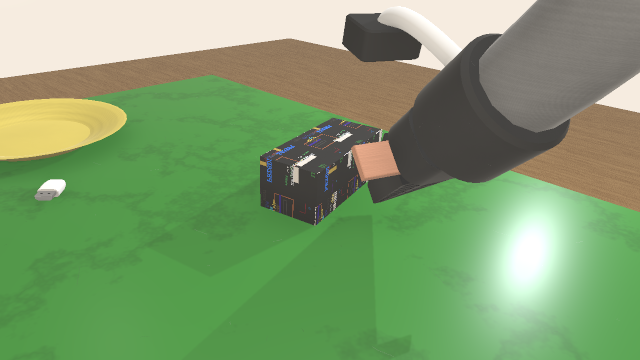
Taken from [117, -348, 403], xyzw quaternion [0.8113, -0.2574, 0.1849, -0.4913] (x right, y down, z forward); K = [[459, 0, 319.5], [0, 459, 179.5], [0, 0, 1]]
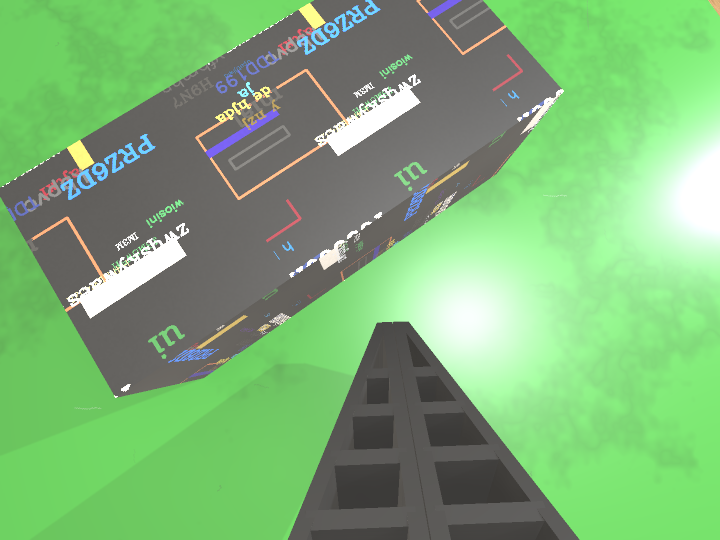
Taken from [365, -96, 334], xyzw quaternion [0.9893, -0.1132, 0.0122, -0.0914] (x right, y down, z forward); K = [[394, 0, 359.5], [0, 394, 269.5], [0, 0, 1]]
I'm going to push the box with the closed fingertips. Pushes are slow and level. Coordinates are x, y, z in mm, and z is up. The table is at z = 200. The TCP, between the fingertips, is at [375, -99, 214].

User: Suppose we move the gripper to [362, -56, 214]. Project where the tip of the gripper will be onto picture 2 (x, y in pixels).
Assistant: [320, 220]

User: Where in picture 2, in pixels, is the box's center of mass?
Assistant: [302, 180]

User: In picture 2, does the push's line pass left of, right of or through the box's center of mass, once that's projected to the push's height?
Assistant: Through it

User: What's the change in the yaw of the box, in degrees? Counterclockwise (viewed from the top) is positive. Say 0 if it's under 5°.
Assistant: 0

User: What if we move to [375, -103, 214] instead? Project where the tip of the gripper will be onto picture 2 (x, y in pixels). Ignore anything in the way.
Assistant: [395, 357]

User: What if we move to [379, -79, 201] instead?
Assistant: [386, 284]
